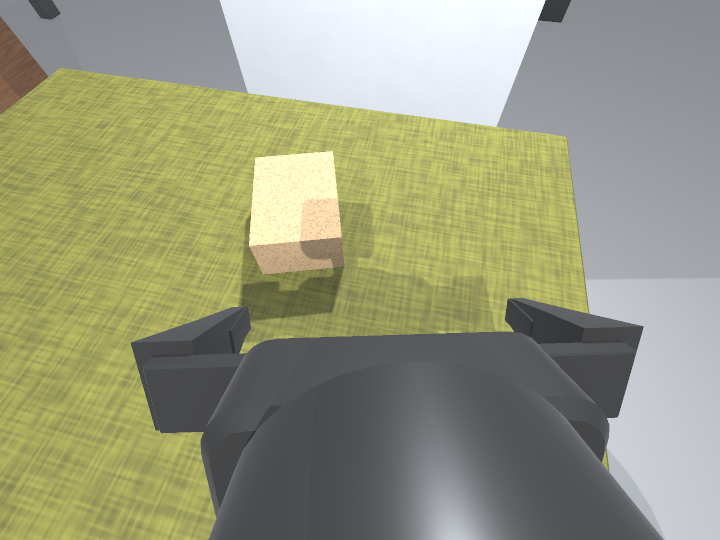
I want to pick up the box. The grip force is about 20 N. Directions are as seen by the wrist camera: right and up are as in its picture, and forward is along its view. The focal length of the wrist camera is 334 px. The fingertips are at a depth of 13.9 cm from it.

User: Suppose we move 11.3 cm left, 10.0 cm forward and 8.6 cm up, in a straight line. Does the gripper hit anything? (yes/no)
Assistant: yes

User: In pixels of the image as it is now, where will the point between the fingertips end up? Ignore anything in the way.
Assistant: [213, 175]

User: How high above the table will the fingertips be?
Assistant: 2.6 cm

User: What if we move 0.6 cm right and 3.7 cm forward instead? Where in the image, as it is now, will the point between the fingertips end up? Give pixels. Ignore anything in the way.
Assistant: [386, 304]

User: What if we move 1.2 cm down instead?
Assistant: [378, 341]

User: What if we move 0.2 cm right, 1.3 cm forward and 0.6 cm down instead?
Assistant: [380, 323]
